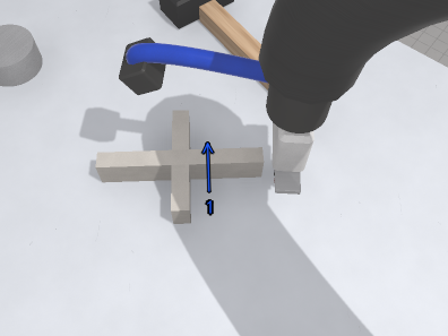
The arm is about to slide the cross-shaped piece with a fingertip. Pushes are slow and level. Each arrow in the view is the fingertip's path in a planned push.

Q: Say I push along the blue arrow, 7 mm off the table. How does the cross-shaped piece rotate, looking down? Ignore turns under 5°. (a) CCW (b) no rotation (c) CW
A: a
